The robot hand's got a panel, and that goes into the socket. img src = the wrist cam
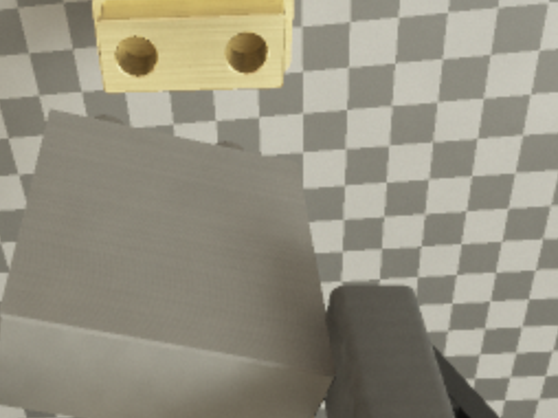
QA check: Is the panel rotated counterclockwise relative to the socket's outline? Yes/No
No
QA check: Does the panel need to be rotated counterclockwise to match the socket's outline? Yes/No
Yes
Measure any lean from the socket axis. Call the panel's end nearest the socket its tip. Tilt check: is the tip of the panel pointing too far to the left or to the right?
left
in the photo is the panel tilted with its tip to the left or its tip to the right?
left
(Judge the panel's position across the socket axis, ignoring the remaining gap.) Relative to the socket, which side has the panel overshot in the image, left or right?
Left
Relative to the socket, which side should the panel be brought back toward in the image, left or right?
Right
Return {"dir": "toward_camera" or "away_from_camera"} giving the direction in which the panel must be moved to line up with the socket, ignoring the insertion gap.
{"dir": "toward_camera"}
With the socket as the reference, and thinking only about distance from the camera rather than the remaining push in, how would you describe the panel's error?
Further from the camera than the target
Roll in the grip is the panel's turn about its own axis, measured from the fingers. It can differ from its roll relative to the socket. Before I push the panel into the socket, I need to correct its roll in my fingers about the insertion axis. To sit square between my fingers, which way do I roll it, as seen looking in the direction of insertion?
Counterclockwise
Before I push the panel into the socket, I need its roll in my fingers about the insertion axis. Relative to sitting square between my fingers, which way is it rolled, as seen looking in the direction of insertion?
Clockwise
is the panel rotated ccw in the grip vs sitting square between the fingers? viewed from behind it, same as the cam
no
